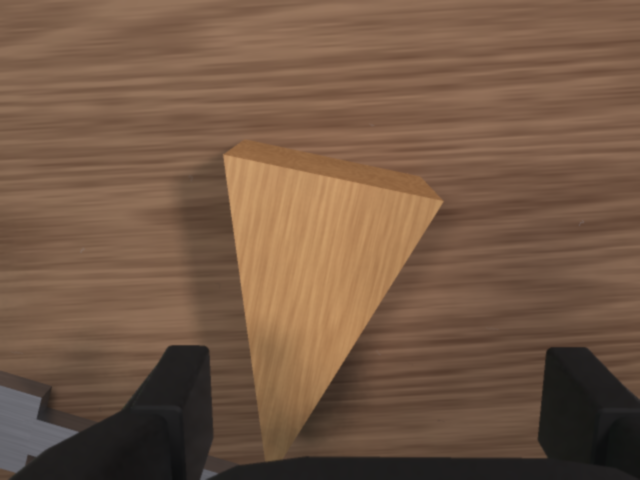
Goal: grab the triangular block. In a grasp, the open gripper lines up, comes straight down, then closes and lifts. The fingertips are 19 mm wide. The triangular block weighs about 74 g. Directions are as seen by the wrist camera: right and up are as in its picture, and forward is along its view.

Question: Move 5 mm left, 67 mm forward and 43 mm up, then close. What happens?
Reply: It's held firmly, and lifts cleanly.
